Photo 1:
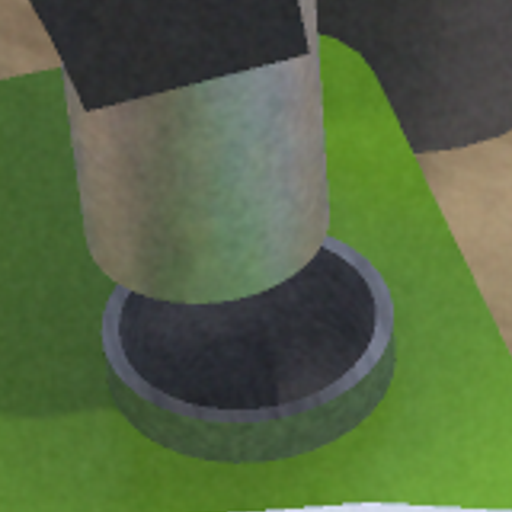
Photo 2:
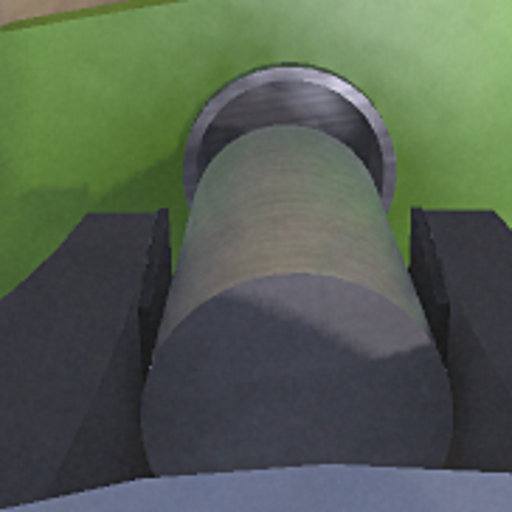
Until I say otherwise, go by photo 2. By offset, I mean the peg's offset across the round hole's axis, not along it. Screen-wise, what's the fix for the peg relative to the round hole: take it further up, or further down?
Take it further up on the screen.
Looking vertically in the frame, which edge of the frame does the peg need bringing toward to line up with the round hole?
The top edge
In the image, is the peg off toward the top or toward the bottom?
Bottom
